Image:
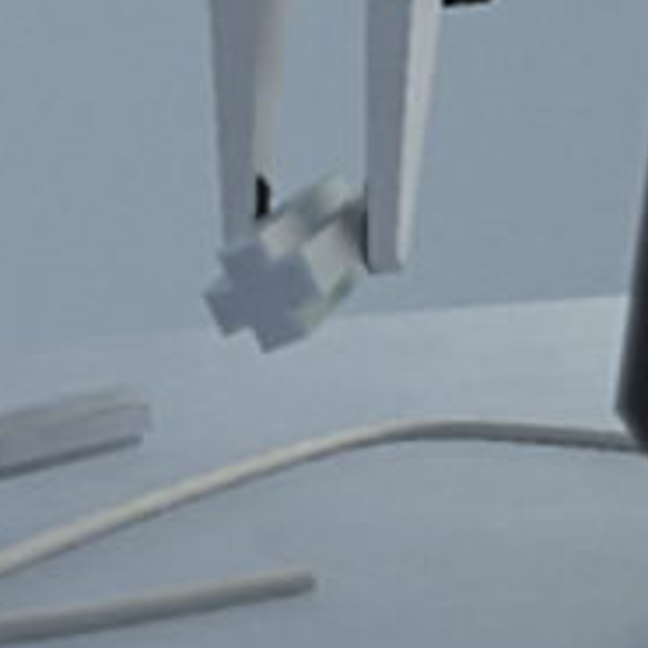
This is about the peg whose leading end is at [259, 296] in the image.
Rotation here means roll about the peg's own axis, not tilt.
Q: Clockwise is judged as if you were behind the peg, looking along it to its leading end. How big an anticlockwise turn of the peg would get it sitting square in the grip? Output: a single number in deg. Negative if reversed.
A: +20.7
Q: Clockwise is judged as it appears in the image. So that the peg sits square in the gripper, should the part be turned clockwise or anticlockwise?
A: clockwise
